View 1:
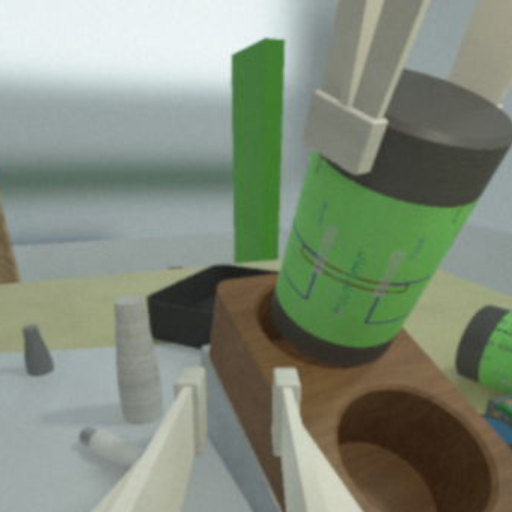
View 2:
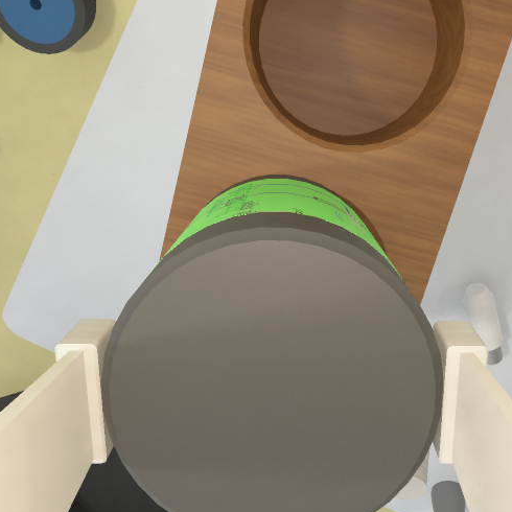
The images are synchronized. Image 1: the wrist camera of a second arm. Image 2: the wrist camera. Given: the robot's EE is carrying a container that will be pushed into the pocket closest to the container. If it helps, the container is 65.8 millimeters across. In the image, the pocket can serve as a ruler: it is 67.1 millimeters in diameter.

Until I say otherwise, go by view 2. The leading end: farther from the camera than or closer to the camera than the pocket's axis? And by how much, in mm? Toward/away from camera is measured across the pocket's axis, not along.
4.5 mm closer
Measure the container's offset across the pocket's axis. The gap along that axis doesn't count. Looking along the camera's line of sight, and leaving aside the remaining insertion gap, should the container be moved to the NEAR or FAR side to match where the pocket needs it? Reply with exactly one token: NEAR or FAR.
FAR
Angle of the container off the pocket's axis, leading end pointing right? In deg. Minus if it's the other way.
-1
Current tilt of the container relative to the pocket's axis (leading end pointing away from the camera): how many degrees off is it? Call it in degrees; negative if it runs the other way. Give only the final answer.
+2
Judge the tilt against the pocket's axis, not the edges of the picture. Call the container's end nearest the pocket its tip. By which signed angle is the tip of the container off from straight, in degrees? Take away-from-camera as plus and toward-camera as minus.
+2°
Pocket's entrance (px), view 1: (320, 318)
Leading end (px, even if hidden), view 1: (331, 320)
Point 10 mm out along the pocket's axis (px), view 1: (325, 304)
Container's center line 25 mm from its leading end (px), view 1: (346, 283)
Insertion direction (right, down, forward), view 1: [-0.18, 0.67, 0.72]
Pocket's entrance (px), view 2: (287, 284)
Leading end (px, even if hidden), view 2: (278, 272)
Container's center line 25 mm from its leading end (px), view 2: (277, 290)
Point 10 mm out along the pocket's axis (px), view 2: (286, 293)
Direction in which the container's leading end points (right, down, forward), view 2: [-0.04, -0.27, 0.96]
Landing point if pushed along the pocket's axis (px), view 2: (278, 270)
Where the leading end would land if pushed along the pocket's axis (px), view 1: (330, 322)
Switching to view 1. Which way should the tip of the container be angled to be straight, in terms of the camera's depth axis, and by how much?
Toward the camera, 2°
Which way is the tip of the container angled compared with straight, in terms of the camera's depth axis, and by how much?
Away from the camera, 2°
